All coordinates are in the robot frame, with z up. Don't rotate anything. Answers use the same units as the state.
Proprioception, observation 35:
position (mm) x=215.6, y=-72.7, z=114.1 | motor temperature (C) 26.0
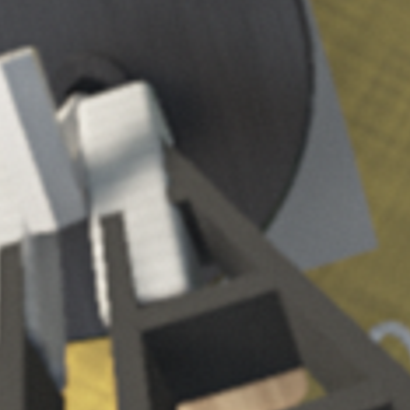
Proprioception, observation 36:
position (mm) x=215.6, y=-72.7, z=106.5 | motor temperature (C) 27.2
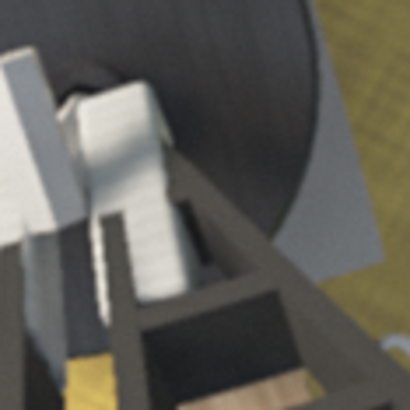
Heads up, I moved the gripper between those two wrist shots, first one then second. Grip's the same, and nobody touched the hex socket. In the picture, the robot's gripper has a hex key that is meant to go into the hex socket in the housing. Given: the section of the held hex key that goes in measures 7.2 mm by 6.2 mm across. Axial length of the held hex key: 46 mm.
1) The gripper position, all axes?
x=215.6, y=-72.7, z=106.5

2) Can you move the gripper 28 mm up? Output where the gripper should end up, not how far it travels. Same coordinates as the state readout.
x=215.6, y=-72.7, z=134.5

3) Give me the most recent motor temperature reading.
27.2 C
